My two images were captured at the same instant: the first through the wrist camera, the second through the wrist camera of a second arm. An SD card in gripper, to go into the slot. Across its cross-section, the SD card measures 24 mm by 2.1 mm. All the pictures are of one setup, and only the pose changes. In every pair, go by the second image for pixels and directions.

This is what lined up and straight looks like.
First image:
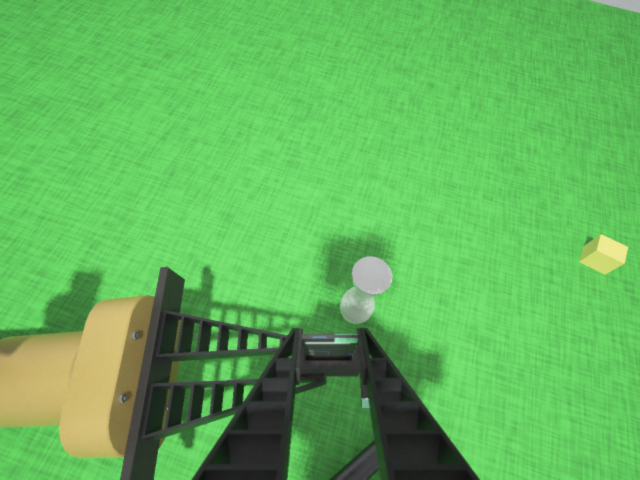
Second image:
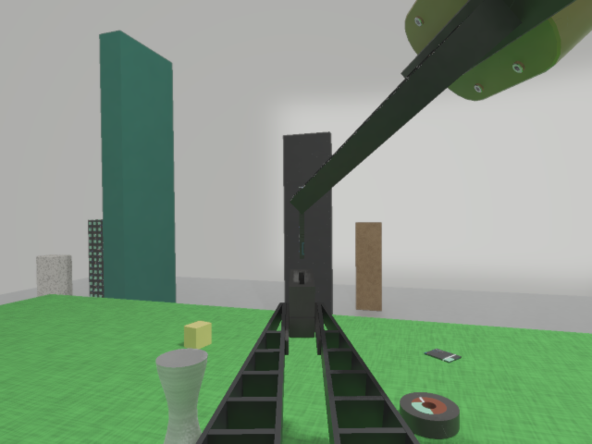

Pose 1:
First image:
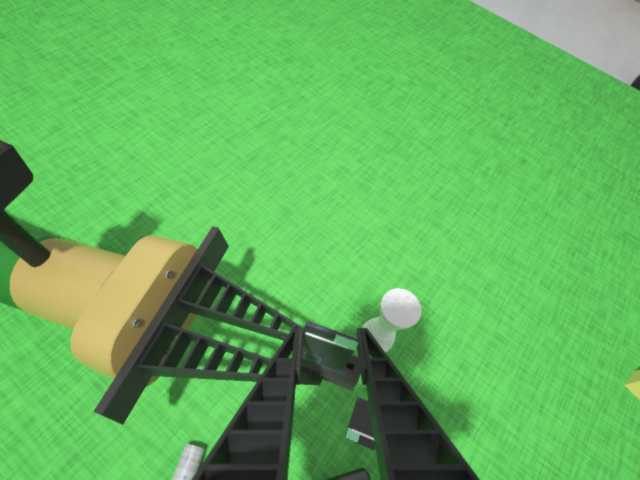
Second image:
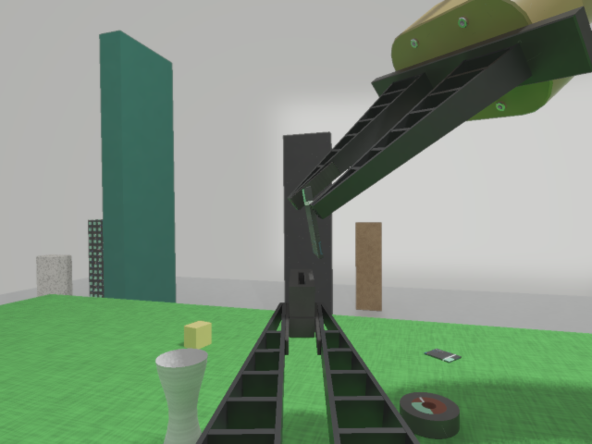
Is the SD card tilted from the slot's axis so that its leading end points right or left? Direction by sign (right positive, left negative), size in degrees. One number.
+10

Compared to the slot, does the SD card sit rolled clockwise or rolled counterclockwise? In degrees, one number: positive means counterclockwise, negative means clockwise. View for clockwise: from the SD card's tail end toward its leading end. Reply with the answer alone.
+4

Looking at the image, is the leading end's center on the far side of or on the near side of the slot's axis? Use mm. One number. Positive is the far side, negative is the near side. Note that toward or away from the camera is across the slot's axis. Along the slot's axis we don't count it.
-4.2

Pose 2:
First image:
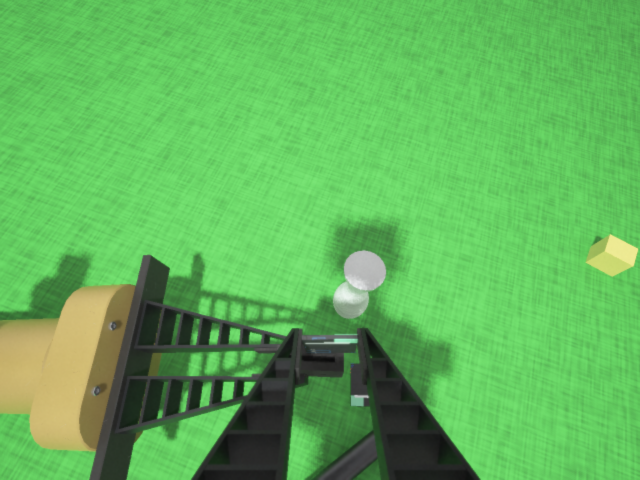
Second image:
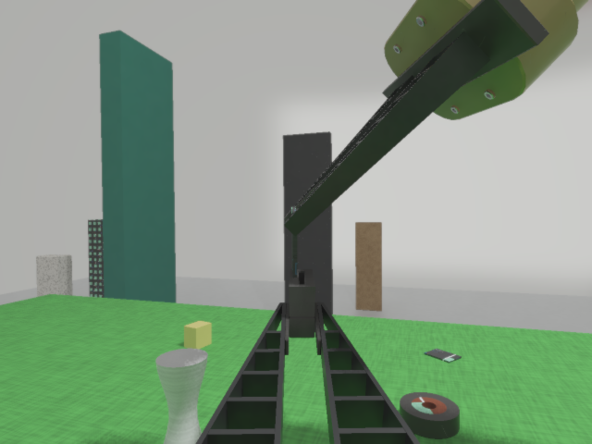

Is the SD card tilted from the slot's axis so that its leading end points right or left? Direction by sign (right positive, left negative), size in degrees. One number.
0

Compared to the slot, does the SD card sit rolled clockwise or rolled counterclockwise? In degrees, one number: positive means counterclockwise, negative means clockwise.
+2

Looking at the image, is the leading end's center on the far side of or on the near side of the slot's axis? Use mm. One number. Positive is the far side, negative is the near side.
+10.2

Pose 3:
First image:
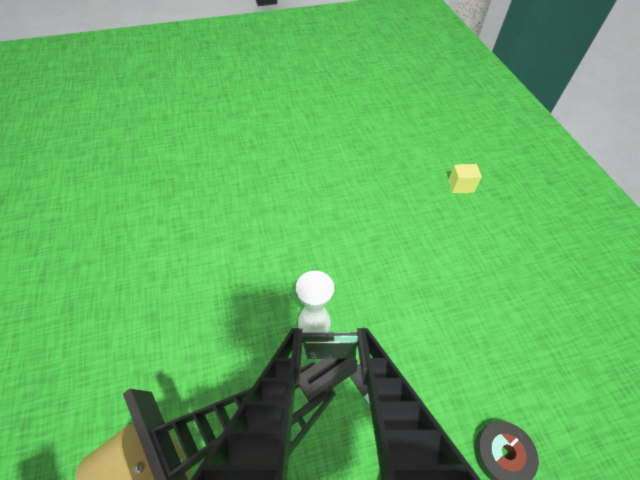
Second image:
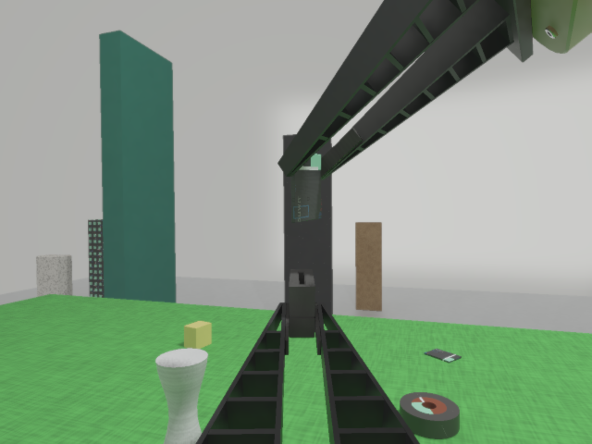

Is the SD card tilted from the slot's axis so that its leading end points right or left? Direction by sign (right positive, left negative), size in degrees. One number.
0

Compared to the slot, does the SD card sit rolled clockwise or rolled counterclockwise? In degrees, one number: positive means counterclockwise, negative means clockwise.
-33

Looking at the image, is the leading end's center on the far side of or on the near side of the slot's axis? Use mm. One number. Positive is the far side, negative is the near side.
+2.0
